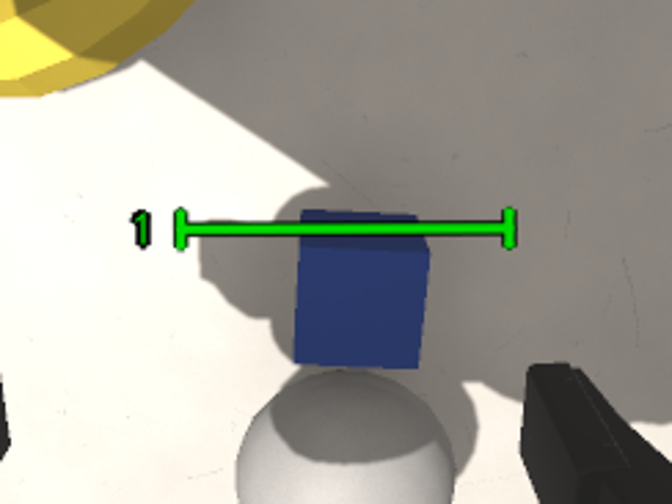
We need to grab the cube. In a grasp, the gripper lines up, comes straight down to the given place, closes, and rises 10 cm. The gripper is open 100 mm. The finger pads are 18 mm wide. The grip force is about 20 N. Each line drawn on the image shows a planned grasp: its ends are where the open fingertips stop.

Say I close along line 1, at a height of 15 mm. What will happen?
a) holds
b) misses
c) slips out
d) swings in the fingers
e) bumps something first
a
